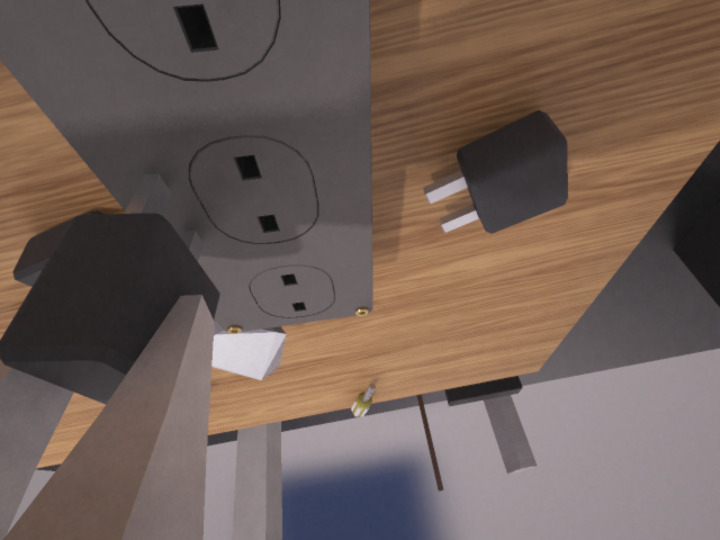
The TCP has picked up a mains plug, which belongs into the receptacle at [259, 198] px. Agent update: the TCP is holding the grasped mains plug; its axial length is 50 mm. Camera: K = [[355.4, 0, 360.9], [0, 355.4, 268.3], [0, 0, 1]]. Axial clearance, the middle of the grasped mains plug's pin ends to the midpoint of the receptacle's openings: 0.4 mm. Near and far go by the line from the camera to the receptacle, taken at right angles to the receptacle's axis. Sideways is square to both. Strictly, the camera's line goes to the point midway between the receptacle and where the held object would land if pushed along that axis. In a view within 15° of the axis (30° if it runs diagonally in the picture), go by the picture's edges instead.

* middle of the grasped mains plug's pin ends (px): [177, 211]
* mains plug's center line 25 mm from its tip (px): [148, 286]
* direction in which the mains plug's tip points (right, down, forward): [-0.01, -0.83, 0.56]
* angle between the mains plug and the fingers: 15°
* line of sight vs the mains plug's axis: 52°
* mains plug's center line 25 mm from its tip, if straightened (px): [162, 284]
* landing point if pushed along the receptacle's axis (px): [177, 210]
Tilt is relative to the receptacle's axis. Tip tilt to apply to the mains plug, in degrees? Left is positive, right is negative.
+7°
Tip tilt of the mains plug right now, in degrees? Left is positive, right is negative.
-7°
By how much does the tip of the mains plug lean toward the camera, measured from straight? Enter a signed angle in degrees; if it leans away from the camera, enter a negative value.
3°
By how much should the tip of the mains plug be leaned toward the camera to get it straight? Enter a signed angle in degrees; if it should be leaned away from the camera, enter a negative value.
-3°
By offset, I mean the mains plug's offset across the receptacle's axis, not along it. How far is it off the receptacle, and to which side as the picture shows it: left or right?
21.1 mm to the left
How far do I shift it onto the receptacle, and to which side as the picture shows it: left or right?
21.1 mm to the right
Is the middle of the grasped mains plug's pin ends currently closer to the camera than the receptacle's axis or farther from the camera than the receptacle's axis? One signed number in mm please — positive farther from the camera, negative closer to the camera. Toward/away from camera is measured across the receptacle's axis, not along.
10.4
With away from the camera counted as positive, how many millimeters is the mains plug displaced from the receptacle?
10.4 mm
